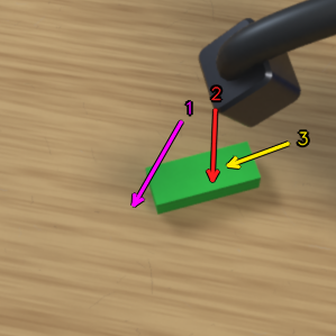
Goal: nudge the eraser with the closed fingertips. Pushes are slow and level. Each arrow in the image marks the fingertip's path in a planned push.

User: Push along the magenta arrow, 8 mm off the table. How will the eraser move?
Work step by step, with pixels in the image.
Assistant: The push goes from [181, 122] to [134, 204].
In the image, it goes mostly down.
The center of mass is at [202, 177].
The push's line passes left of the center of mass.
Pushing down, left of the center of mass, turns it counterclockwise.
Answer: It slides, and turns counterclockwise by about 35° (seen from above).
